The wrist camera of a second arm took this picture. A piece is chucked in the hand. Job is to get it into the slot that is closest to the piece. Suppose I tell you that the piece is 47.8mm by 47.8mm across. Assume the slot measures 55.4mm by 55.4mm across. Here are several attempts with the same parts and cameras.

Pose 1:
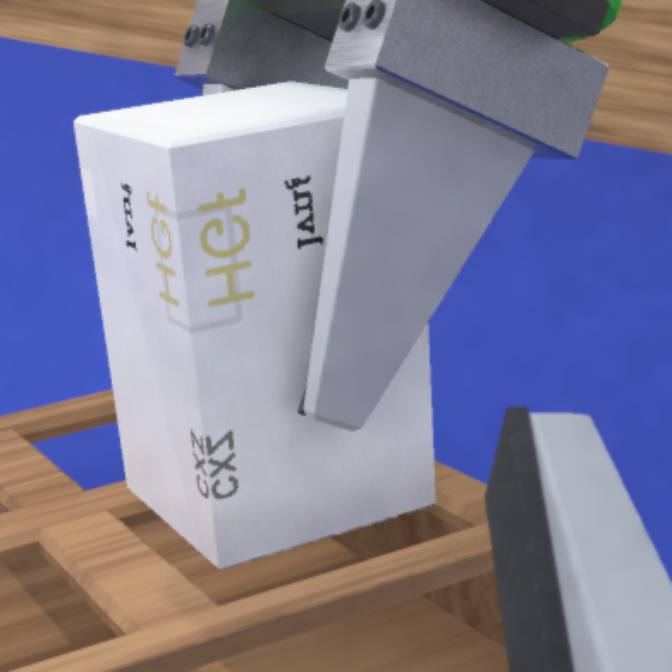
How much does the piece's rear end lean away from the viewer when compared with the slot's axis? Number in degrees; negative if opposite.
-3
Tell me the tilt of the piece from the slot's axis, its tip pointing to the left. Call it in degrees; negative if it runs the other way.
1
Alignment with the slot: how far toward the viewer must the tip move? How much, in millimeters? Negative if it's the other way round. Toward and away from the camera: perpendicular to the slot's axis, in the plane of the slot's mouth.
6
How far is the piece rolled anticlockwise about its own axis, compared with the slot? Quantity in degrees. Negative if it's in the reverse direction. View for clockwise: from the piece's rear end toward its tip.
0
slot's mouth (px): (290, 514)
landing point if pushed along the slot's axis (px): (276, 504)
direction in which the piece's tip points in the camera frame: [0.10, 0.90, 0.42]

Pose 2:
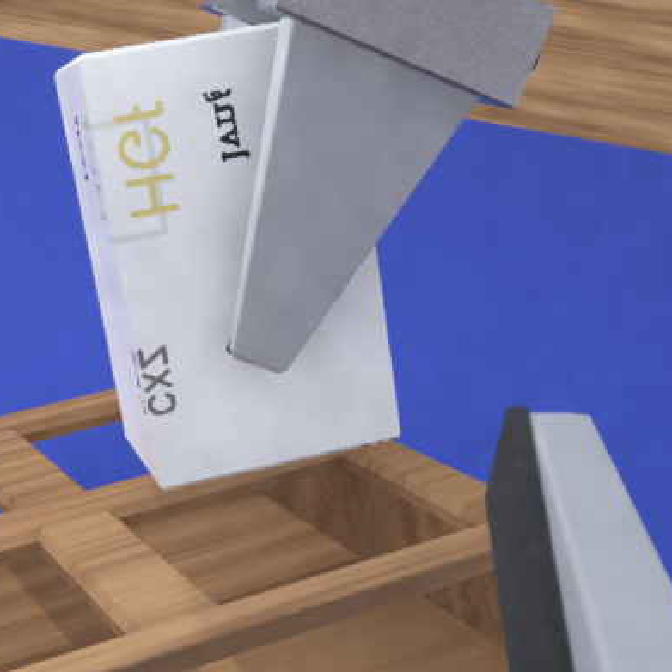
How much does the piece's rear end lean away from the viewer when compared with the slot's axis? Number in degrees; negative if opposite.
5
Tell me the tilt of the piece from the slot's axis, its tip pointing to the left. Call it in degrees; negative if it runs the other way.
-3
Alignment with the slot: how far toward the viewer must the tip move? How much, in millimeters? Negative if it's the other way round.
10
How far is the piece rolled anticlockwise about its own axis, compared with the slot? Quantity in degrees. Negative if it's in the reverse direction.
-12
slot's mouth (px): (290, 514)
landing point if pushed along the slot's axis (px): (261, 499)
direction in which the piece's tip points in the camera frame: [0.17, 0.94, 0.30]

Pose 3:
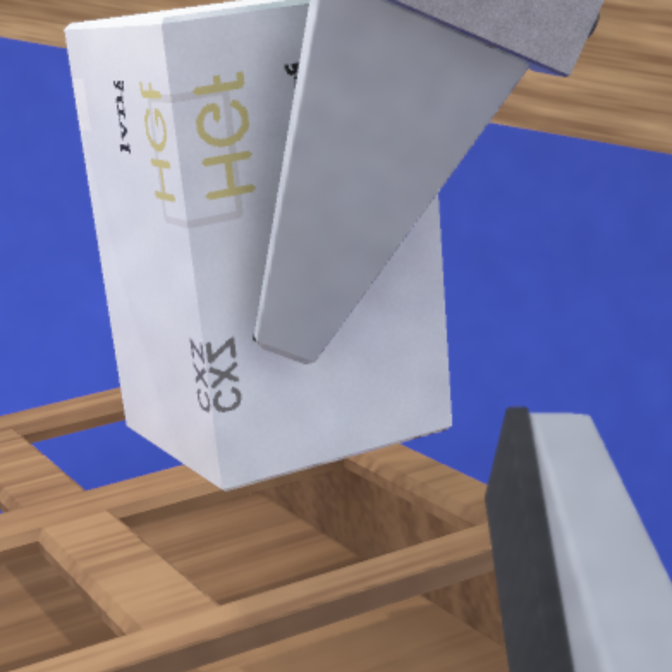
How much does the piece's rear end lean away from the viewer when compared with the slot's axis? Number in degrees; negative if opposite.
0
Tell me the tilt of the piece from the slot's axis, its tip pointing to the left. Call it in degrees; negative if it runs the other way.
0
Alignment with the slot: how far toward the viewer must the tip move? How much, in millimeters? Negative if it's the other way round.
-2
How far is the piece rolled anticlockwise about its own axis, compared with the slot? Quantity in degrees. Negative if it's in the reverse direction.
0
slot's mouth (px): (290, 514)
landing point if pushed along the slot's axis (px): (292, 518)
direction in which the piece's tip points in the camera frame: [0.12, 0.92, 0.38]

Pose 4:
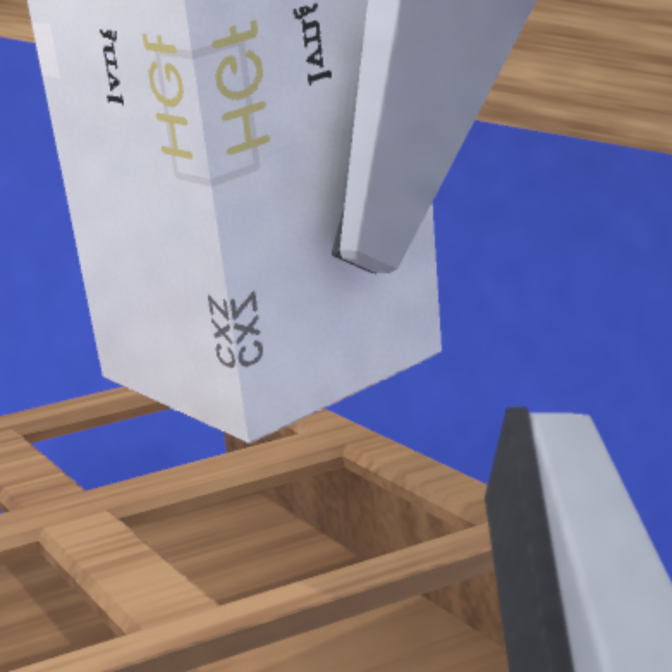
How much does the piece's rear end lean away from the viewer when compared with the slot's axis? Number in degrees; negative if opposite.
-8
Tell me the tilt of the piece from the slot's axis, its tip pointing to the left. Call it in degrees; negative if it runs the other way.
-1
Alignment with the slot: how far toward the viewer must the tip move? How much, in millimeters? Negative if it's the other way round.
3
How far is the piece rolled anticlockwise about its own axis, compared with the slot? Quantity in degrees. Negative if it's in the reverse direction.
12
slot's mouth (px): (290, 514)
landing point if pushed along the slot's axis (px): (285, 510)
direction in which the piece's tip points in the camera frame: [0.13, 0.86, 0.50]

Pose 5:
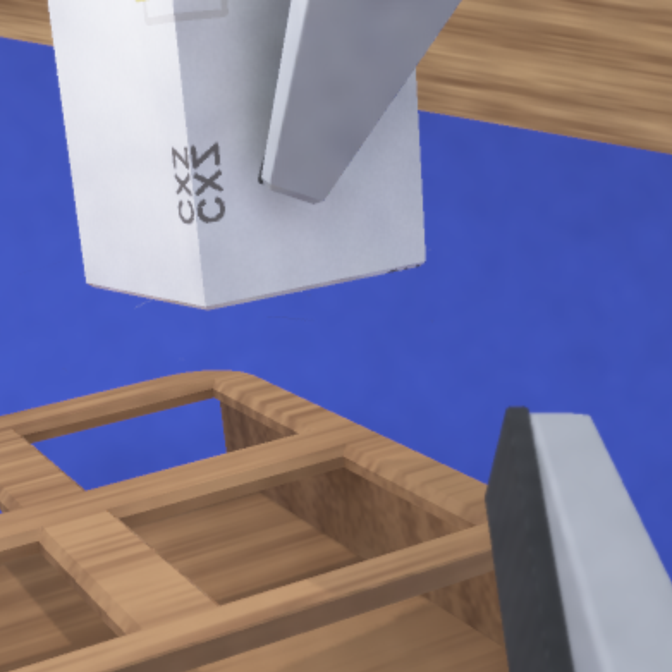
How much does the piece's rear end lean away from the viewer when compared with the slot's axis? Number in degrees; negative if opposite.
3
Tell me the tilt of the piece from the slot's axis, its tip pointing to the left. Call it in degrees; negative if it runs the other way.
1
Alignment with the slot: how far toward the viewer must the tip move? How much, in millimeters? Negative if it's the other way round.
4
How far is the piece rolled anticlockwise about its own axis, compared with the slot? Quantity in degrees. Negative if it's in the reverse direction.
7
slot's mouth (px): (290, 514)
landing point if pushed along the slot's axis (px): (277, 508)
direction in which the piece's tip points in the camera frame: [0.10, 0.94, 0.33]

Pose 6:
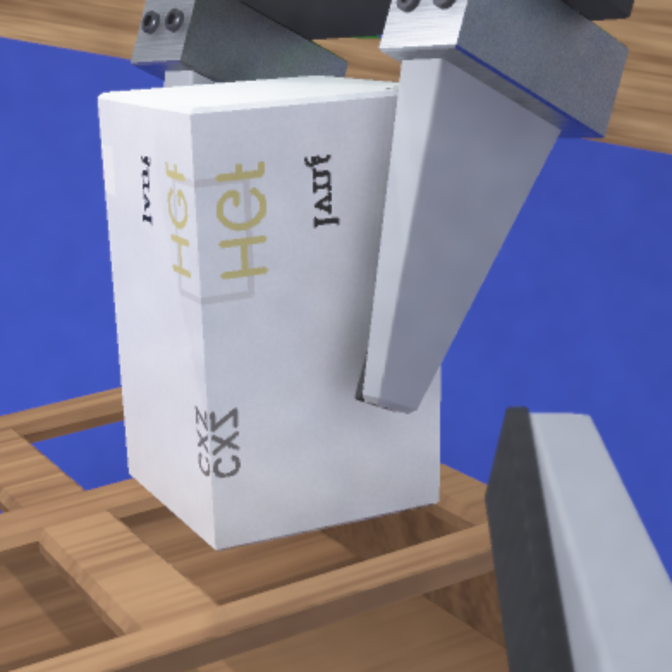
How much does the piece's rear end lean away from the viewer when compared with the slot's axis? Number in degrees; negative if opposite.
0
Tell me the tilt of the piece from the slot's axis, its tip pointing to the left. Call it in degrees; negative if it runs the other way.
4
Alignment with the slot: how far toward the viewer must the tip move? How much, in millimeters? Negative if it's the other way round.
4
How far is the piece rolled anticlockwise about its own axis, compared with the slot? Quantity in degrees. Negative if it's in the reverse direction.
-1
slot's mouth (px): (290, 514)
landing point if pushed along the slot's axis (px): (279, 508)
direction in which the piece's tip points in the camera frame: [0.05, 0.92, 0.38]

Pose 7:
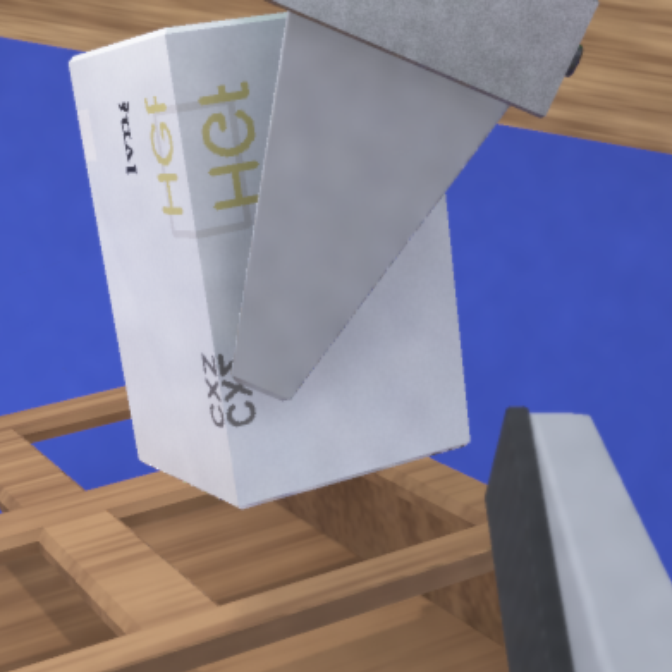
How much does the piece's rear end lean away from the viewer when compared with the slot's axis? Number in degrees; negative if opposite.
5
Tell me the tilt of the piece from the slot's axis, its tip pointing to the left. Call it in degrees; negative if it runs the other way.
-2
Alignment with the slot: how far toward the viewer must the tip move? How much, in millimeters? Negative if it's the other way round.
-8
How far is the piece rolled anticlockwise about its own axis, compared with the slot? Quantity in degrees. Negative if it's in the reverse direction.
1
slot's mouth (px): (290, 514)
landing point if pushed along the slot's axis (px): (305, 528)
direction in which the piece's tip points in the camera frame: [0.15, 0.94, 0.30]

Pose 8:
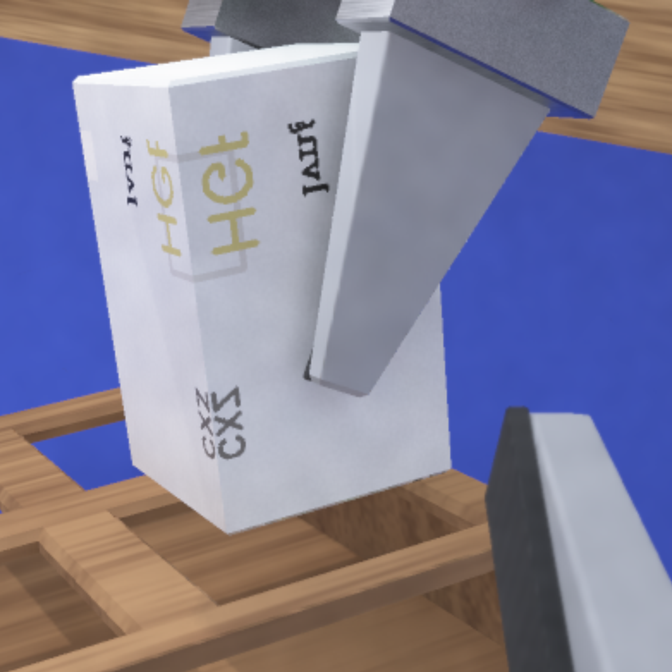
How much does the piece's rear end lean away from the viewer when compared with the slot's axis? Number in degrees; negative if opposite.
0
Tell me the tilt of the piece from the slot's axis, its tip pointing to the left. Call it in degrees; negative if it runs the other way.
0
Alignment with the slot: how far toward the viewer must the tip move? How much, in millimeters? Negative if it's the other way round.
0
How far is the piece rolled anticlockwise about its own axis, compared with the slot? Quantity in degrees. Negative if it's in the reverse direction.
0
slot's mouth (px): (290, 514)
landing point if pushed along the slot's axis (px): (290, 514)
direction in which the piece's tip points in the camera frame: [0.12, 0.92, 0.38]
